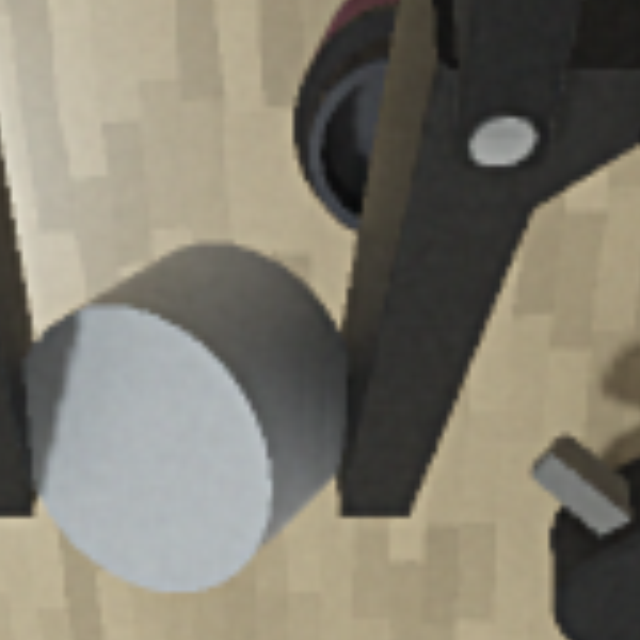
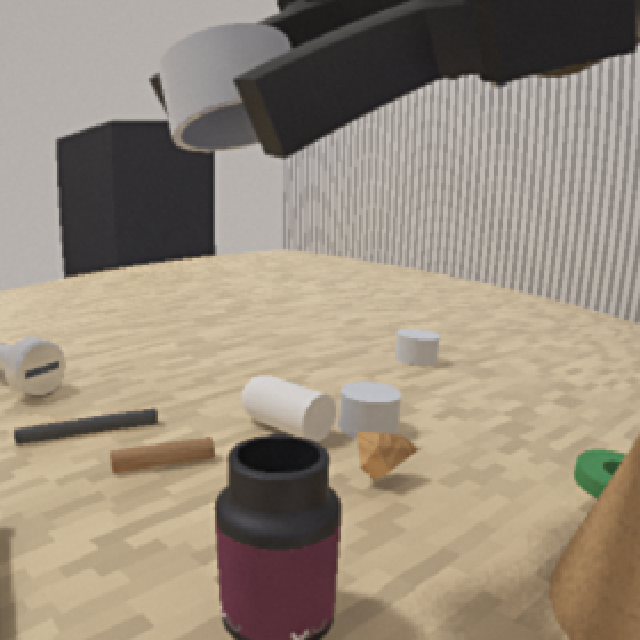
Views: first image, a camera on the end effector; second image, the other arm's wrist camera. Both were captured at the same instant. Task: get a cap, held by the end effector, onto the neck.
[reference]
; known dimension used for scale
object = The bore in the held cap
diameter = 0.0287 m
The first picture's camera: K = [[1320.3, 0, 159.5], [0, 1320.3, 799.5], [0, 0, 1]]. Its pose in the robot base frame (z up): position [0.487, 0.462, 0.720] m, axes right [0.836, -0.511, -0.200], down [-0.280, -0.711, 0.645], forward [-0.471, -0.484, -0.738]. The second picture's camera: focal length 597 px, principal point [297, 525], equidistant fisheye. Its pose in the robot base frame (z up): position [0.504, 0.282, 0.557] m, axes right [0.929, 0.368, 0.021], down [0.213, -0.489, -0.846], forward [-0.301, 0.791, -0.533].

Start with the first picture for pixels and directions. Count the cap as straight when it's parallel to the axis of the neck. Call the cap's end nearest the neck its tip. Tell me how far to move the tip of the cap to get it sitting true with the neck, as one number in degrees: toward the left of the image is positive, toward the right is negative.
19°
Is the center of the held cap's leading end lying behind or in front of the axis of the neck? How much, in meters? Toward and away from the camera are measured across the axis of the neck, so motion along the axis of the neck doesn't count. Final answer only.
behind, 0.0065 m
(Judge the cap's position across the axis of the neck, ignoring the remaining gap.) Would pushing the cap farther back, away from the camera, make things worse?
Yes
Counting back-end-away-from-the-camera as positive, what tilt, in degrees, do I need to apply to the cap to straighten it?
-6 degrees
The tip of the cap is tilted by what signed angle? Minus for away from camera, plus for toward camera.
+6°
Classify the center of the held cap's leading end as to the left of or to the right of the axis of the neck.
left
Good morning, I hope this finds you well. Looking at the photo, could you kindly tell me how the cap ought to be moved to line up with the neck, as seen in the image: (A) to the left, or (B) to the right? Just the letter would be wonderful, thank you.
B
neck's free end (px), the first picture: [391, 151]
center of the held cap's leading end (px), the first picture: [232, 384]
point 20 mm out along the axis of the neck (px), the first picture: [381, 189]
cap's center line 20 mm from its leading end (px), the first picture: [141, 454]
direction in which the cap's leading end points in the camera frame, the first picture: [0.52, -0.58, 0.63]
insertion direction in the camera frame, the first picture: [0.20, -0.64, 0.74]
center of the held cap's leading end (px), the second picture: [240, 126]
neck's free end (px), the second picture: [278, 454]
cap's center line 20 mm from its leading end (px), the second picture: [224, 59]
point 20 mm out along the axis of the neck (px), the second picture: [279, 383]
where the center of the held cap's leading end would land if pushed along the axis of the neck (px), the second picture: [242, 442]
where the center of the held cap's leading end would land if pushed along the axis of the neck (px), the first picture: [314, 172]
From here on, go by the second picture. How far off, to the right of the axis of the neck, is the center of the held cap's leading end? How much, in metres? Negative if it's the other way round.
-0.0099
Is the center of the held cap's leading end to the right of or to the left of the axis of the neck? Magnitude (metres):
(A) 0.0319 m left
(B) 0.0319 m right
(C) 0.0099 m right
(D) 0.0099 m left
D
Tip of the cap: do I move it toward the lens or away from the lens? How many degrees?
Away from the lens, 16°
